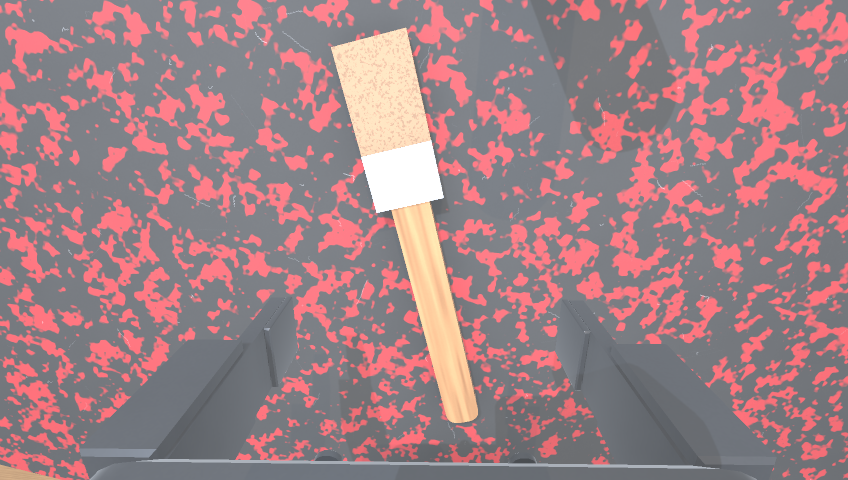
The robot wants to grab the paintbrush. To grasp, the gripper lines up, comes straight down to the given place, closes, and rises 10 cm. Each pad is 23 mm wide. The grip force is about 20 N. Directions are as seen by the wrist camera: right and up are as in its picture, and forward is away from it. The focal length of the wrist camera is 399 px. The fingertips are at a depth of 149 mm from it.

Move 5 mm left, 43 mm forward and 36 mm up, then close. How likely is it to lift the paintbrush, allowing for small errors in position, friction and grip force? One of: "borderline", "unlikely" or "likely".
likely

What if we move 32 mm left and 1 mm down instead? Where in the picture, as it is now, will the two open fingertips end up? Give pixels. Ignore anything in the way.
[209, 326] and [471, 329]

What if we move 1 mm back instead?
[295, 323] and [558, 326]

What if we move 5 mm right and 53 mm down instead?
[308, 464] and [571, 467]

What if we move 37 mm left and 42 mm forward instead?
[247, 304] and [450, 306]

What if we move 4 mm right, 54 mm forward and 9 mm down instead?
[336, 318] and [529, 320]

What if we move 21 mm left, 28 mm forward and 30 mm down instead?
[269, 376] and [490, 379]

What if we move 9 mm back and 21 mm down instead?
[287, 389] and [566, 392]
